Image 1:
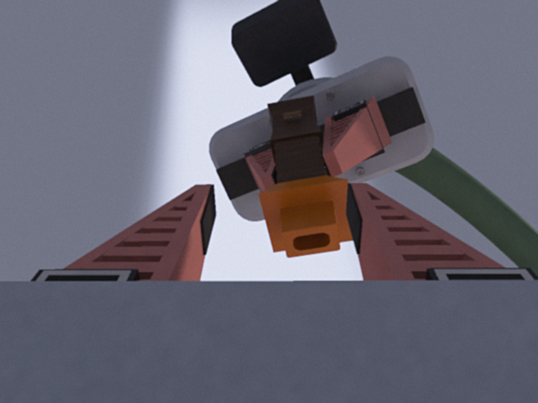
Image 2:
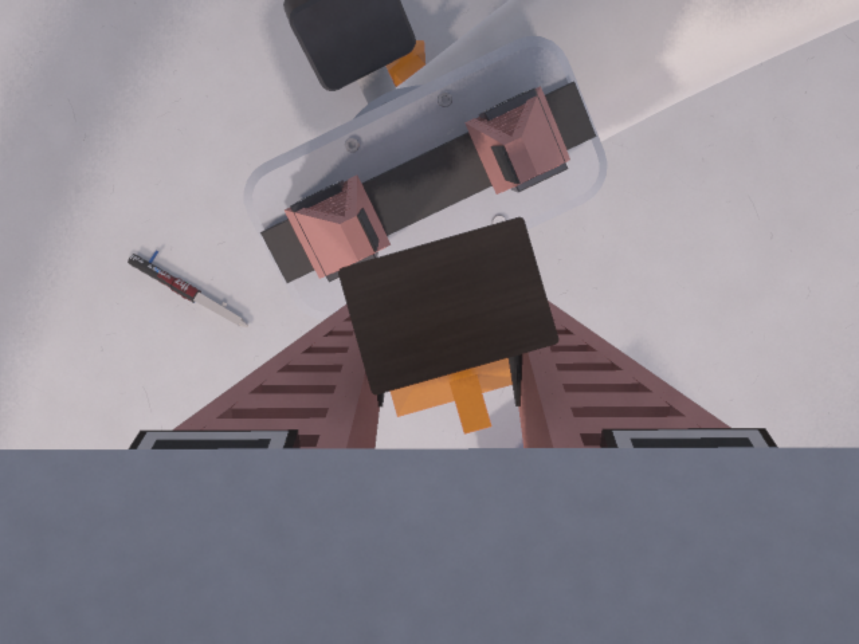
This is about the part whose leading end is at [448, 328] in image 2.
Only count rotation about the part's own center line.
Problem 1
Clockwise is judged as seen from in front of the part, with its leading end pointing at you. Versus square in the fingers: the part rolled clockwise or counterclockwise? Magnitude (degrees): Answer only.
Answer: 15.5° clockwise
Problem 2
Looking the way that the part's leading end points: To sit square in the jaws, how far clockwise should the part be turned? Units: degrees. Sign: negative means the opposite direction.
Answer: 15.5
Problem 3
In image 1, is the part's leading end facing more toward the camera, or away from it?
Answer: Toward
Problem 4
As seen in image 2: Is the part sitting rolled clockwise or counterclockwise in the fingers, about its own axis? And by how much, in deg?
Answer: 15.5° counterclockwise
